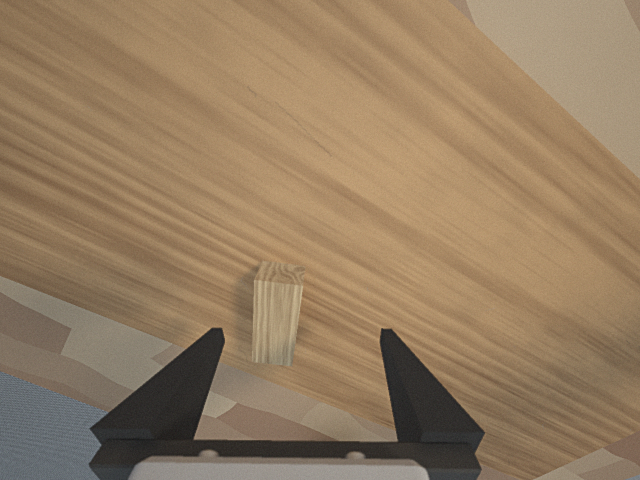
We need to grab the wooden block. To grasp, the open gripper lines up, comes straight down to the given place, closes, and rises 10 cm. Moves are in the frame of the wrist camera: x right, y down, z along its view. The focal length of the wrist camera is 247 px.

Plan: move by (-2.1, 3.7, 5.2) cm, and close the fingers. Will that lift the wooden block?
No.
